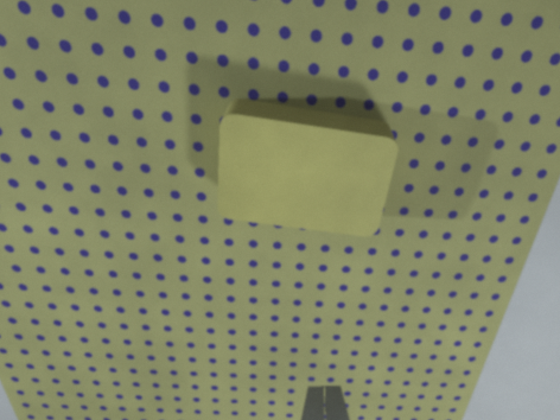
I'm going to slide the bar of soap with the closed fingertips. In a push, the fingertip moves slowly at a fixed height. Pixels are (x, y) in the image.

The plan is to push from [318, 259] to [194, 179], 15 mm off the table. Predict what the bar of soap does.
It slides, and turns clockwise by about 15° (seen from above).
